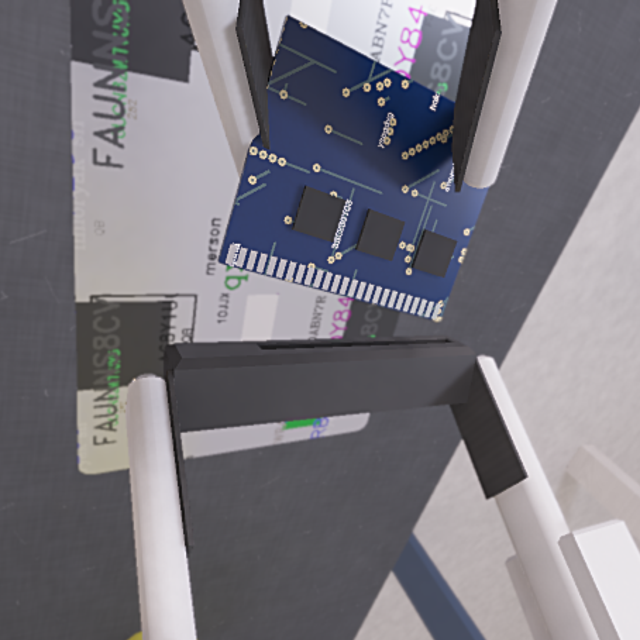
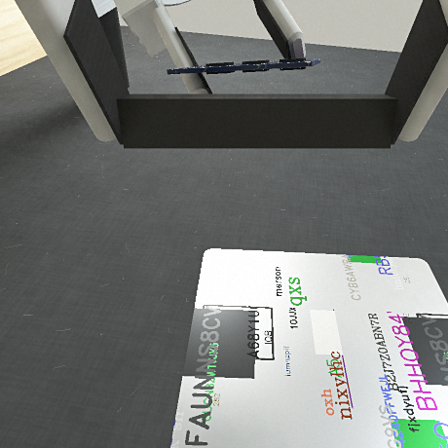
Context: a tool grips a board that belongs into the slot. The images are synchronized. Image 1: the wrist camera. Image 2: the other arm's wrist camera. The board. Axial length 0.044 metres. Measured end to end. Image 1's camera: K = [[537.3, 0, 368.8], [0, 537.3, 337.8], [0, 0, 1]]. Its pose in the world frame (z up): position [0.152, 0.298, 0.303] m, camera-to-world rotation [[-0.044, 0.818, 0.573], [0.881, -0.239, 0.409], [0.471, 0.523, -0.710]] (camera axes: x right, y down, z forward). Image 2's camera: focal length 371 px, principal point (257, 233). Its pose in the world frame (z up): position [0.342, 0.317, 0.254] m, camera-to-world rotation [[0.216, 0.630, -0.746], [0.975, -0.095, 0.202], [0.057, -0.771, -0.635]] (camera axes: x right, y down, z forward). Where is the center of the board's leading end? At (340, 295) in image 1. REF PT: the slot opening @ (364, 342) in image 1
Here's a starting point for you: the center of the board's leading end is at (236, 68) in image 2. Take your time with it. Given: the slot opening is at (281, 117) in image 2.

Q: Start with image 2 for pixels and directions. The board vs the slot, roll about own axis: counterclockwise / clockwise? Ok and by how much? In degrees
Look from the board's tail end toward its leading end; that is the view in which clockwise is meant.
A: clockwise, 3°

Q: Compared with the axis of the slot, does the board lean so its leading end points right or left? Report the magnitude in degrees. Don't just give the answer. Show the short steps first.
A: Leading end at (236, 68)
30 mm back along its center line: (255, 65)
If it were straight, that would be at (239, 65)
The difference has a component of 15.4 px right
At about 2.4 px/mm, that's 15.4 / 2.4 = 6.4 mm
Its tail end leans asin(6.4 / 30) = 12° that way, so its leading end points left
Final answer: left, 12°

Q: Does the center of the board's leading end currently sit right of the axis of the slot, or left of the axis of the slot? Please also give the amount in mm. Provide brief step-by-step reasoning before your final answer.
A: Leading end at (236, 68), slot at (281, 117)
Gap along the axis ≈ 15.7 mm
Pushed straight in, it lands at (233, 70)
Its miss has a component of 48.5 px left
Scale that way ≈ 3.18 px/mm
Offset = 48.5 / 3.18 = 15.3 mm
Final answer: left, 15.3 mm

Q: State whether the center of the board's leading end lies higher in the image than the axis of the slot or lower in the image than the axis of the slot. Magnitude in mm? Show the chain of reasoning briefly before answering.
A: Leading end at (236, 68), slot at (281, 117)
Gap along the axis ≈ 15.7 mm
Pushed straight in, it lands at (233, 70)
Its miss has a component of 47.5 px up in the image
Scale that way ≈ 3.38 px/mm
Offset = 47.5 / 3.38 = 14.1 mm
Final answer: higher, 14.1 mm

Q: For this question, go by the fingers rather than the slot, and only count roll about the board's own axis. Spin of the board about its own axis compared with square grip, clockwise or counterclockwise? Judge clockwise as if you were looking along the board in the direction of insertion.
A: counterclockwise

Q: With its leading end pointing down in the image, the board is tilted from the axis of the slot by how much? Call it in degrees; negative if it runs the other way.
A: 0

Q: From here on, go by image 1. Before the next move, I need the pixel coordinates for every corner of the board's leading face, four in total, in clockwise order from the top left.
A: (220, 262), (434, 319), (437, 321), (221, 264)

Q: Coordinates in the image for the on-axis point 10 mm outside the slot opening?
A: (369, 304)

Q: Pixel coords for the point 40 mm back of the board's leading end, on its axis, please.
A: (402, 101)

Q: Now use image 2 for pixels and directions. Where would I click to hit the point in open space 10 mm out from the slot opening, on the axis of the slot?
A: (280, 113)

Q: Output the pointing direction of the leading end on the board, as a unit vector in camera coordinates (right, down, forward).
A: [-0.21, 0.43, -0.88]

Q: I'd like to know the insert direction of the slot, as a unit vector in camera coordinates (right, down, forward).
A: [0.00, 0.44, -0.90]

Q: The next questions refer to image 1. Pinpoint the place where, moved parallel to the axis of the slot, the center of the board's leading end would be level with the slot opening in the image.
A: (332, 365)

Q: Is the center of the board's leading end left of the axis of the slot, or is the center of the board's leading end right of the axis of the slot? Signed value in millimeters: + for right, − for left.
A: -6.8

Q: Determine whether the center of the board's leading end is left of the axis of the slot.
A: yes
